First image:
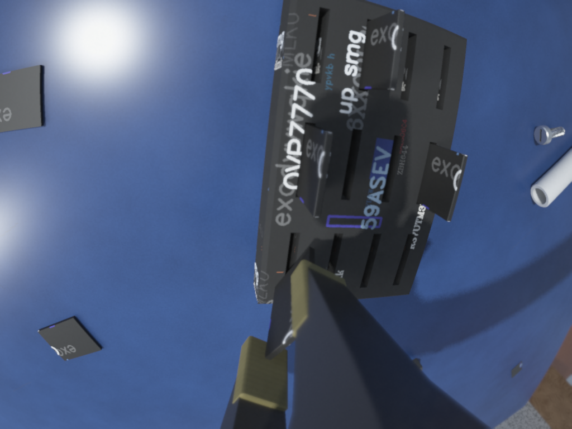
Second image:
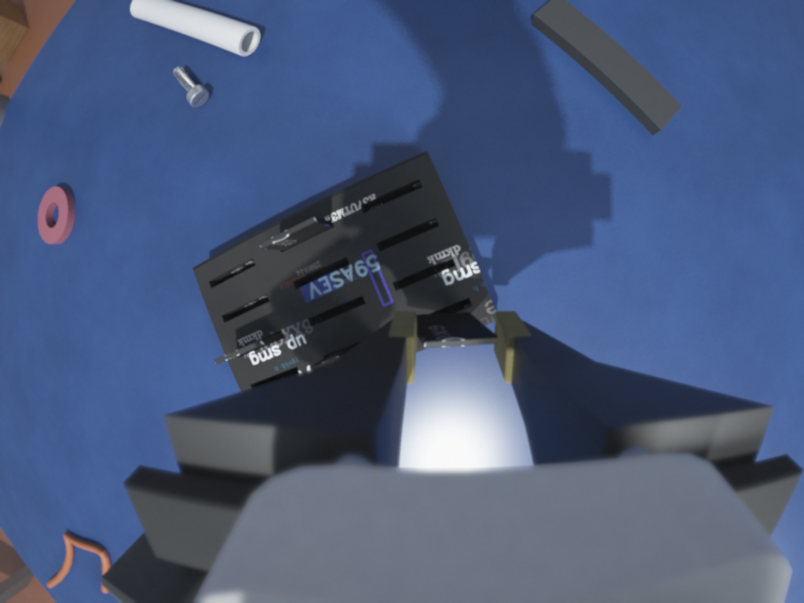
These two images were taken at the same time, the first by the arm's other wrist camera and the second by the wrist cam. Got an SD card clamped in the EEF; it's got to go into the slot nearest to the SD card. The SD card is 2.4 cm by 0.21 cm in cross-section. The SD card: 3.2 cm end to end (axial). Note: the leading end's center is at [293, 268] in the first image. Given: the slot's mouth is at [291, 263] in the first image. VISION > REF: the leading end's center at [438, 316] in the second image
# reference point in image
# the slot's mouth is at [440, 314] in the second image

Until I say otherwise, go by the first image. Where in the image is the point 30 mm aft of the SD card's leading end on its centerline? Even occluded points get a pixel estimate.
[287, 338]
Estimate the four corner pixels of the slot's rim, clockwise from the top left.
[290, 232], [300, 232], [291, 290], [282, 291]
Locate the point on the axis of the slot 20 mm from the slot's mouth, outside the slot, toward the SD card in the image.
[304, 295]
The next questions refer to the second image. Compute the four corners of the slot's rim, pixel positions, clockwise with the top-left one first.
[408, 321], [469, 297], [472, 305], [412, 330]
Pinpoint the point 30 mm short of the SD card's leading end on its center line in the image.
[461, 340]
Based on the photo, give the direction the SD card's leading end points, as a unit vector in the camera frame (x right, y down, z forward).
[-0.16, -0.23, 0.96]
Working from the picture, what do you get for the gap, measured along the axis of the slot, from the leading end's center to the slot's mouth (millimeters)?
5 mm
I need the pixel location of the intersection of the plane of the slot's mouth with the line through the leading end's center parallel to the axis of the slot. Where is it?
[439, 314]
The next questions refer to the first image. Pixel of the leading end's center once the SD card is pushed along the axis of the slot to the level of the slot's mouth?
[291, 262]
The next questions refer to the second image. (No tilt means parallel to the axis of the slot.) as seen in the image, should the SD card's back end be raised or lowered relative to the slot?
it should be raised.
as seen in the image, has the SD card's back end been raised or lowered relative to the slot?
it's been lowered.
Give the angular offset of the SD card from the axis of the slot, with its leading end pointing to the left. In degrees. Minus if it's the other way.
17.2
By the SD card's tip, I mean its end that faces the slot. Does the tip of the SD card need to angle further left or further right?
Further right
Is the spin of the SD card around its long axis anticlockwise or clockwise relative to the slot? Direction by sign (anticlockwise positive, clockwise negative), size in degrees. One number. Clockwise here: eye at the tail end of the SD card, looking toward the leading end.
-22.9
